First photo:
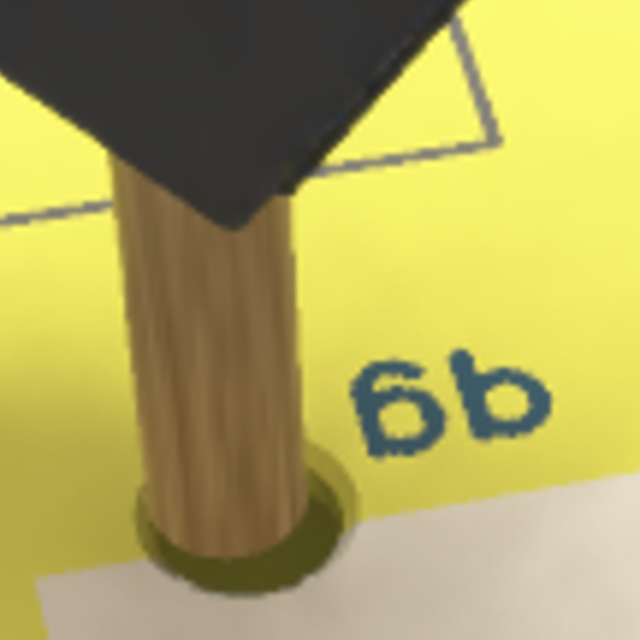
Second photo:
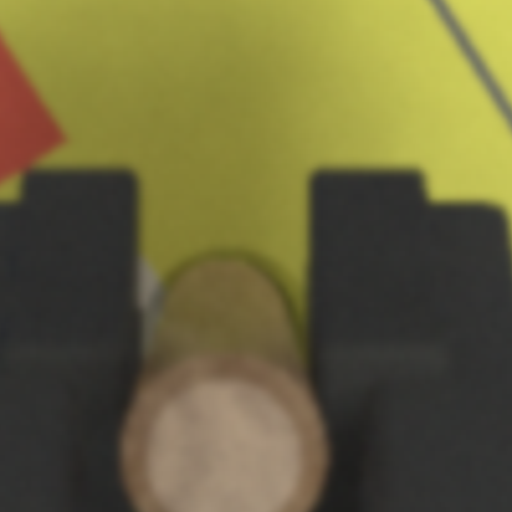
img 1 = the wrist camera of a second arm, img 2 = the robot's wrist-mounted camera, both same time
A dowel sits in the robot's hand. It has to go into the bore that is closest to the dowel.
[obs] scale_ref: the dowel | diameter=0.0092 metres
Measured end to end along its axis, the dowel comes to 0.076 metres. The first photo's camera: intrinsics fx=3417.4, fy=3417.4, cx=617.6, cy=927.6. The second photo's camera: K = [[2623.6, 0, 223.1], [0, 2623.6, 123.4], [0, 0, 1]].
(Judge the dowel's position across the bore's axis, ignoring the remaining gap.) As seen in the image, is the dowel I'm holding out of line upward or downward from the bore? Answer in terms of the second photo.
upward
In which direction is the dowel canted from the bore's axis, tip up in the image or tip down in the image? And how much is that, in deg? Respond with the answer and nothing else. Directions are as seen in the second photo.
up, 1.3 deg
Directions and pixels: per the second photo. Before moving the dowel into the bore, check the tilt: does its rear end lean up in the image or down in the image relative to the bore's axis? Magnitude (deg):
down, 1.3 deg
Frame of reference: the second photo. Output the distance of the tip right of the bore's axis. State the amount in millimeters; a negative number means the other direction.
-0.4
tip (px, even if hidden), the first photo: (227, 508)
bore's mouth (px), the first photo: (247, 511)
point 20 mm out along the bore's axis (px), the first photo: (224, 258)
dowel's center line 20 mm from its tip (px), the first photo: (207, 264)
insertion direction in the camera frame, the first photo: [-0.03, 0.56, 0.82]
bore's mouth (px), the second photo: (228, 335)
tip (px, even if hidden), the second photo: (223, 321)
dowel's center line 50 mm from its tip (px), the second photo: (223, 394)
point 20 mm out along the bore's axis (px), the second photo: (238, 354)
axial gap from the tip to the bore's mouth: 0.3 mm
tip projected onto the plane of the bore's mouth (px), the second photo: (223, 321)
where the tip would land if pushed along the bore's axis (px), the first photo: (228, 511)
